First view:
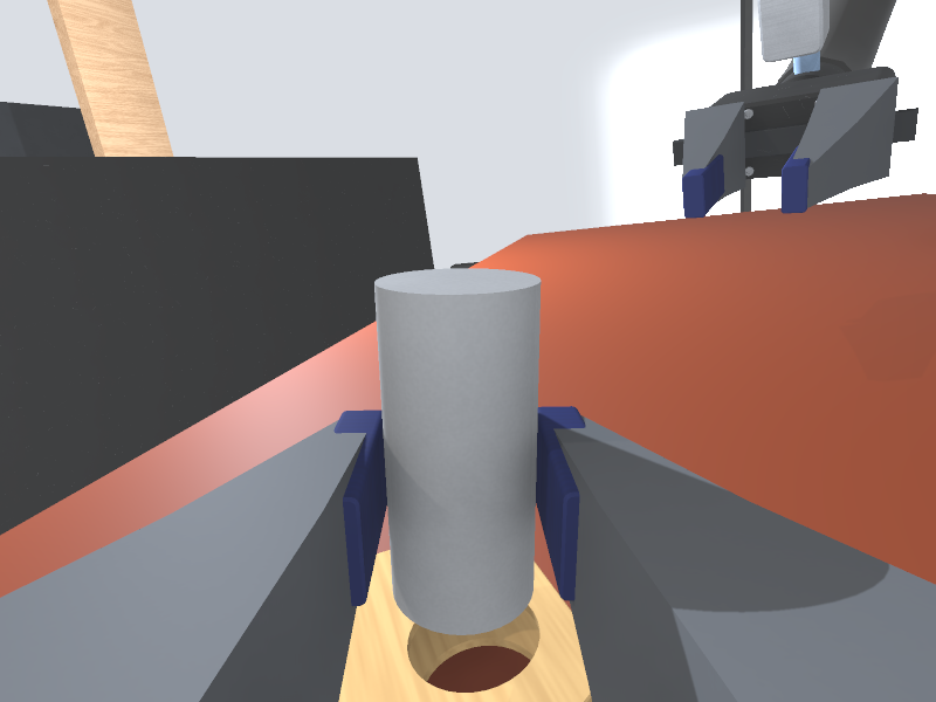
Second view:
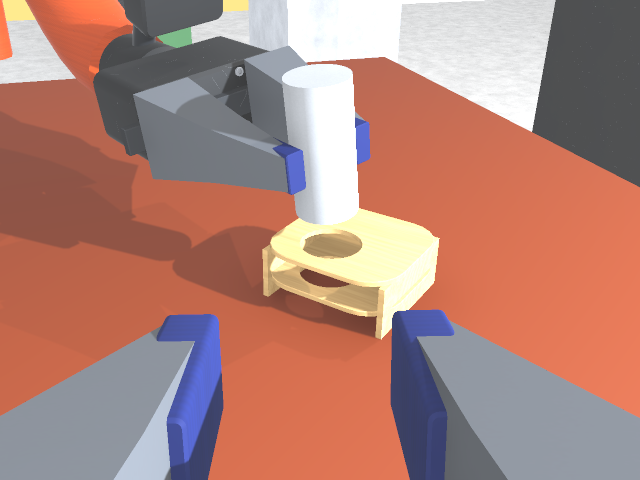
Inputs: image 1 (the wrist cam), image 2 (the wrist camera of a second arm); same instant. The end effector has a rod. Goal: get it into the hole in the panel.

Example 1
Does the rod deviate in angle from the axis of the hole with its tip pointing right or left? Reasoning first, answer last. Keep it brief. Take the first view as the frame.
Tip at [463, 581]
50 mm back along its center line: [459, 363]
If it were straight, that would be at [427, 366]
The difference has a component of 31.3 px right
At about 5.17 px/mm, that's 31.3 / 5.17 = 6.1 mm
Its rear end leans asin(6.1 / 50) = 7° that way, so its tip points left
Answer: Left
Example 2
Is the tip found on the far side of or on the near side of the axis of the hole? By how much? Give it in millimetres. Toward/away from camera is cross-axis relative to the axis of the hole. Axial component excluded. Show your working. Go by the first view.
The first view: tip at [463, 581], hole at [473, 634]
The second view: tip at [327, 208], hole at [331, 243]
Let g be the gap along the axis, d the offset away from the first view's camera, and s the offset to the right in the first view
s ≈ -0.3 mm
In the first view it looks 10.6 mm out along the axis: 0.73 g + 0.68 d = 10.6
In the second view it looks 16.9 mm out along the axis: 0.88 g - 0.32 d - 0.35 s = 16.9
Solving: g = 17.8 mm, d = -3.5 mm
Answer: 3.5 mm to the near side
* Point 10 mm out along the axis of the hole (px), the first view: [467, 599]
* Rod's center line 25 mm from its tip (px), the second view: [323, 161]
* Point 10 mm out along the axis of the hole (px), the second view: [331, 225]
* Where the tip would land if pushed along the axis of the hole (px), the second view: [326, 240]
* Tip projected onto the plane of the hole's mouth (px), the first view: [473, 646]
